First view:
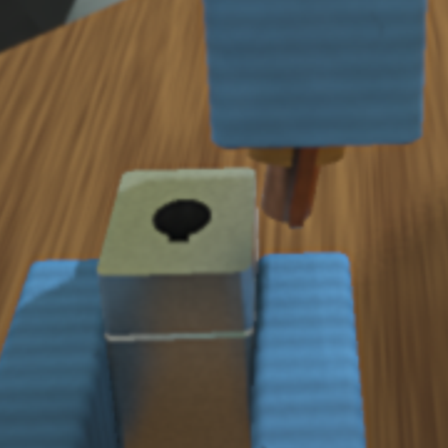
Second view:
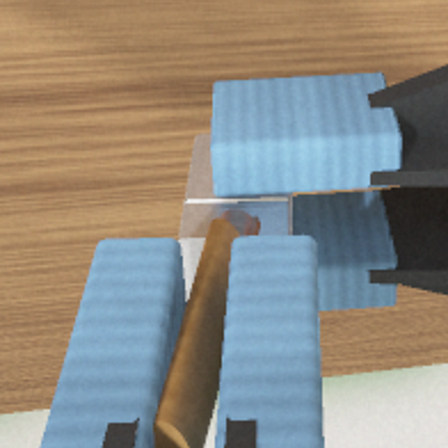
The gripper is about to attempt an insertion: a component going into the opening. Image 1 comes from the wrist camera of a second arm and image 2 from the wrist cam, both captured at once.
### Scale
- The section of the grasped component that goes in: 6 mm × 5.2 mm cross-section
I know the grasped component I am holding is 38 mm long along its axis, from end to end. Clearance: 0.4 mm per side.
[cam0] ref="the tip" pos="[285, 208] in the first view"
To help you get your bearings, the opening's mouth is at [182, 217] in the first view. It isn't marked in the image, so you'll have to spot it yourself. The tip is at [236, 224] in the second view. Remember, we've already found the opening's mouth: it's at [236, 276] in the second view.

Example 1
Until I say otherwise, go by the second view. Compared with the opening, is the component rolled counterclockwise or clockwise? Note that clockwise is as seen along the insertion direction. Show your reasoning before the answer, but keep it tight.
Across its tip, its midline runs from [215, 229] to [256, 219]
Matched to the opening, that would run from [214, 224] to [257, 225]
So it's rolled about 17° counterclockwise
So: Counterclockwise

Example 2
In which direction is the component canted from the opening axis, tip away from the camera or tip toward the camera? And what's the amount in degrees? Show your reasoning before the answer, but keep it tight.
If it were straight, the component would be seen about 43° from end-on
It's seen about 33° from end-on
Its rear end leans 43 - 33 = 10° toward the camera, so its tip points away from the camera
So: 10° away

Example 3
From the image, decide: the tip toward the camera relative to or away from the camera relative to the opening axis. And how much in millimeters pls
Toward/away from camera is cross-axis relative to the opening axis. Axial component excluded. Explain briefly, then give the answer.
The second view: tip at [236, 224], opening at [236, 276]
The first view: tip at [285, 208], opening at [182, 217]
Let g be the gap along the axis, d the offset away from the second view's camera, and s the offset to the right in the second view
s ≈ -0.6 mm
In the second view it looks -6.4 mm out along the axis: 0.72 g + 0.69 d = -6.4
In the first view it looks 10.2 mm across the axis (right is positive): -0.97 d - 0.26 s = 10.2
Solving: g = 1.0 mm, d = -10.4 mm
So: 10.4 mm toward
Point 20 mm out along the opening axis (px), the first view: [168, 39]
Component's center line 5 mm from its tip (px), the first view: [294, 164]
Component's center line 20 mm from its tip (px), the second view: [209, 324]
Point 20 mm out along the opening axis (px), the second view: [226, 404]
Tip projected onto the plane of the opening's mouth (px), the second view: [236, 218]
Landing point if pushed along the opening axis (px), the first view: [286, 217]
